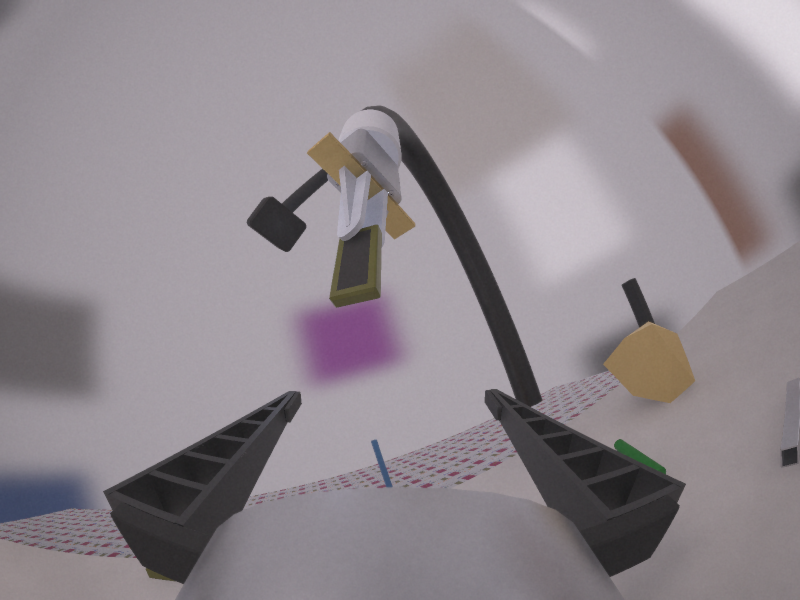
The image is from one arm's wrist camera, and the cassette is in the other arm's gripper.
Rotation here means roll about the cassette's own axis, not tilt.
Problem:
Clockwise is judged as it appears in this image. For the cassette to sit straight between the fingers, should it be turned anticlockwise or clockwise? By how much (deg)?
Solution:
20° anticlockwise
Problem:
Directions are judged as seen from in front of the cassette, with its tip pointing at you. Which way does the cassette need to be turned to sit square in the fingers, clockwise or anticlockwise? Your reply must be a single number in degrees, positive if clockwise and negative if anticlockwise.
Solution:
-20
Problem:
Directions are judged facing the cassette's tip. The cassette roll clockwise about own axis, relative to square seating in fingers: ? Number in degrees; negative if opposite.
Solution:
20
